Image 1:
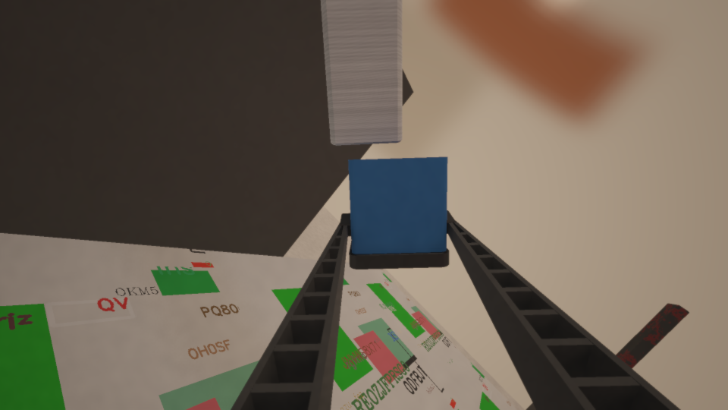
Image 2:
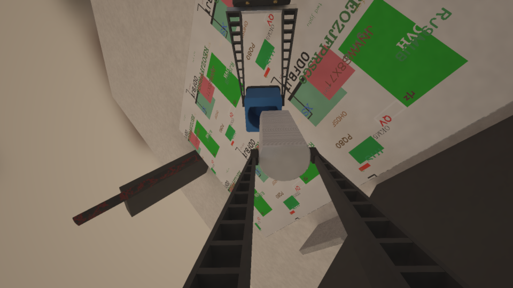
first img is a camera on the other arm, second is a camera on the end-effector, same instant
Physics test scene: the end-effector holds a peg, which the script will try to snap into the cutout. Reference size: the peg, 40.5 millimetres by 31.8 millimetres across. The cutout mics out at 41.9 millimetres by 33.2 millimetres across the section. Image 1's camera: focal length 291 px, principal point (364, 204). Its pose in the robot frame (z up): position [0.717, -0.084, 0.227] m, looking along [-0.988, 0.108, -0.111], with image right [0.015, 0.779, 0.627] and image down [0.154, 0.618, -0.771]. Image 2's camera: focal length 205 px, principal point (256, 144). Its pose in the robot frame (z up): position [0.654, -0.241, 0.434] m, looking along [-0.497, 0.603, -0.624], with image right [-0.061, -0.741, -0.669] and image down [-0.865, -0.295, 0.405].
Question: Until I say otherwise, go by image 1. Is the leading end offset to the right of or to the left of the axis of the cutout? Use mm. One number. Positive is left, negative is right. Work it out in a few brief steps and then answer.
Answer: Leading end at (366, 142), cutout at (393, 158)
Gap along the axis ≈ 9.4 mm
Pushed straight in, it lands at (366, 159)
Its miss has a component of 27.0 px left
Scale that way ≈ 1.75 px/mm
Offset = 27.0 / 1.75 = 15.4 mm
Answer: 15.4
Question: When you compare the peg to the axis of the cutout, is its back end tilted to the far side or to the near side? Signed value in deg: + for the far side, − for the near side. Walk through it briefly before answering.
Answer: Leading end at (366, 142)
50 mm back along its center line: (362, 44)
If it were straight, that would be at (363, 48)
The difference has a component of 5.2 px to the near side
At about 0.73 px/mm, that's 5.2 / 0.73 = 7.1 mm
Its back end leans asin(7.1 / 50) = 8° that way, so its leading end points to the far side
Answer: -8
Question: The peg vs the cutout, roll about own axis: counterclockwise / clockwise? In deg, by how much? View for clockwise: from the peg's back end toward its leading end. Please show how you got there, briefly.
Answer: Across its leading end, its midline runs from (332, 143) to (399, 141)
Matched to the cutout, that would run from (332, 143) to (400, 141)
So it's rolled about 1° counterclockwise
Answer: 1 degree counterclockwise
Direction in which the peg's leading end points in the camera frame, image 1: [0.04, 0.96, 0.29]
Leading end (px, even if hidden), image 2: (275, 119)
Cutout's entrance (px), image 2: (263, 115)
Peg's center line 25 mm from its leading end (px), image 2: (276, 124)
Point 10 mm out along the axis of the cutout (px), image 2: (263, 118)
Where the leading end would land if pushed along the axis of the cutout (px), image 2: (274, 116)
